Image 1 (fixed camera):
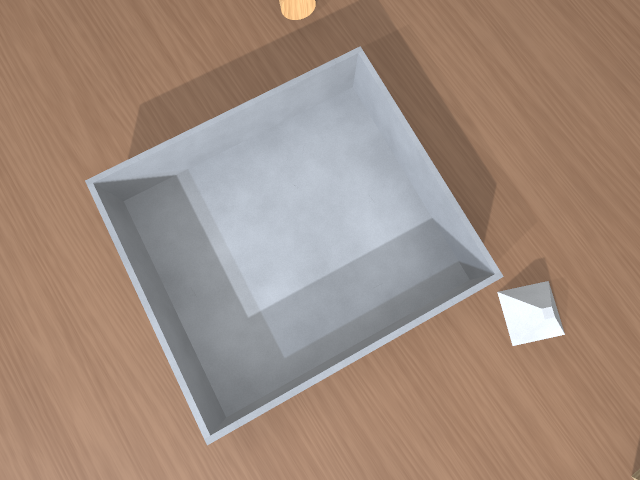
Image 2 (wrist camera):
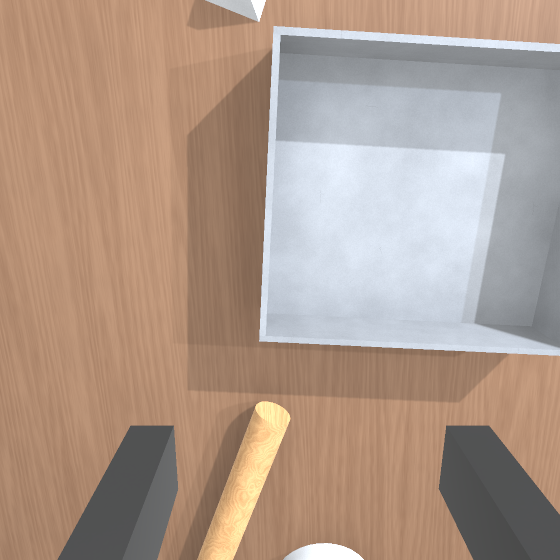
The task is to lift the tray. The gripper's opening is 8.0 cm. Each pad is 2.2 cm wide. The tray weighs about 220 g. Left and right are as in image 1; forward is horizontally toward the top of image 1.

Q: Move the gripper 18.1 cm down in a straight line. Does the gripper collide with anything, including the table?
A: No.
